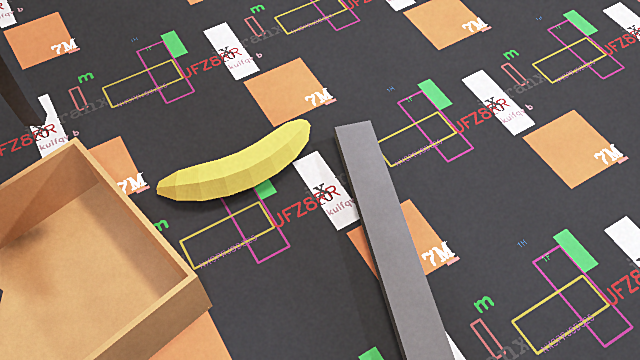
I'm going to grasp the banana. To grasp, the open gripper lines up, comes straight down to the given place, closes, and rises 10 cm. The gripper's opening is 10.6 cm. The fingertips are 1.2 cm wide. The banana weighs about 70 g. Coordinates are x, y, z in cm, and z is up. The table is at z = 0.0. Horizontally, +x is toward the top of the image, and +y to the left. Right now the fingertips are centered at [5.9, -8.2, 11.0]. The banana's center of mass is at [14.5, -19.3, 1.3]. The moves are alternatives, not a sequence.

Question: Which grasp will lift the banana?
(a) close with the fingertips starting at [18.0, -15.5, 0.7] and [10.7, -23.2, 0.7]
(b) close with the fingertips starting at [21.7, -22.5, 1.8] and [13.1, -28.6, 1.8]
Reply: (a)

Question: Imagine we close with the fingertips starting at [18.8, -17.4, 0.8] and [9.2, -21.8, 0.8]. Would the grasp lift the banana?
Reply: Yes
